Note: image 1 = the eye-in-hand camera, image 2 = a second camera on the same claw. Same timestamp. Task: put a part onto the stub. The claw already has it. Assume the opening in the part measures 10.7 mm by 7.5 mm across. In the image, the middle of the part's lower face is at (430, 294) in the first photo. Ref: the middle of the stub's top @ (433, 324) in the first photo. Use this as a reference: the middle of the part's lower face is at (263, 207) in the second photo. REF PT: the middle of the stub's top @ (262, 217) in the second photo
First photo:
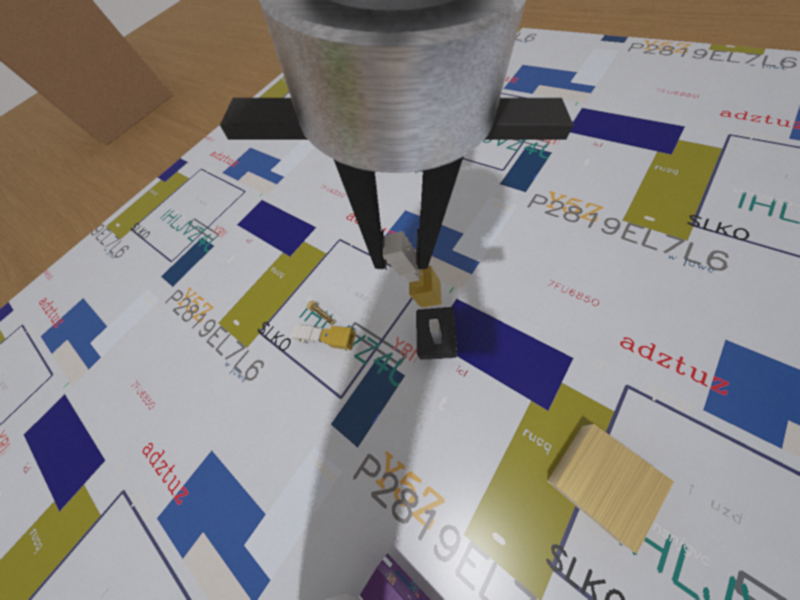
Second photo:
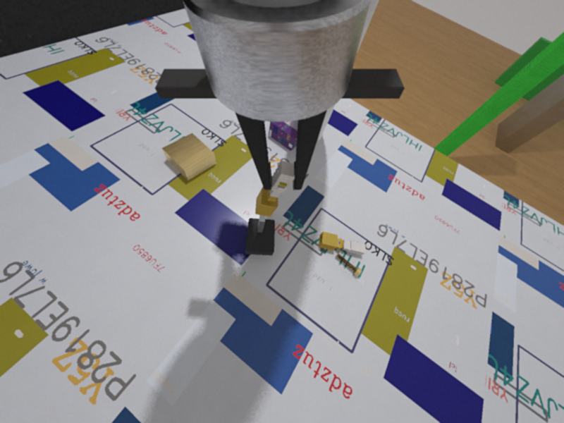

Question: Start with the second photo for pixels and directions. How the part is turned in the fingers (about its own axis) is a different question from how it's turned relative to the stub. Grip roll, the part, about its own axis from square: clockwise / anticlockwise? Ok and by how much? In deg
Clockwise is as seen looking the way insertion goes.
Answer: 0°
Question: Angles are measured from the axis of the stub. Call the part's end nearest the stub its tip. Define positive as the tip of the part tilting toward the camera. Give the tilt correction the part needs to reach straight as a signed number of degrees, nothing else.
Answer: -2
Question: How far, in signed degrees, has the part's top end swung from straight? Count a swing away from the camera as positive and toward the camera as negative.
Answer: +2°
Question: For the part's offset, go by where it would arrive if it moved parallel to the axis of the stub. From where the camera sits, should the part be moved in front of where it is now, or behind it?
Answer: behind
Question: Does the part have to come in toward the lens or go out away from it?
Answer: out
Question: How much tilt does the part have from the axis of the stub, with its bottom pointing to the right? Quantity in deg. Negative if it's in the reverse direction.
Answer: -11
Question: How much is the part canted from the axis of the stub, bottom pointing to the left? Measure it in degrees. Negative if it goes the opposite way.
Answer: 11
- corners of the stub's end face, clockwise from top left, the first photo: (429, 319), (437, 318), (438, 330), (429, 331)
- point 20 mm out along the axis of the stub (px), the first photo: (431, 315)
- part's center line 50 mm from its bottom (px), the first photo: (403, 258)
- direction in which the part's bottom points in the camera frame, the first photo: [0.38, 0.41, 0.83]
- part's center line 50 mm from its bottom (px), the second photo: (280, 180)
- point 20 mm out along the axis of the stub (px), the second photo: (263, 210)
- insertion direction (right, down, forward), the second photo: [-0.19, 0.47, 0.86]
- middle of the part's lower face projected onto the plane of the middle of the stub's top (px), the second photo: (260, 223)
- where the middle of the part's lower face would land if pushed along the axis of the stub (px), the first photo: (436, 316)
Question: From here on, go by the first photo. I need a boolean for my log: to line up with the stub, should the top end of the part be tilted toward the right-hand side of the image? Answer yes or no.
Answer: yes
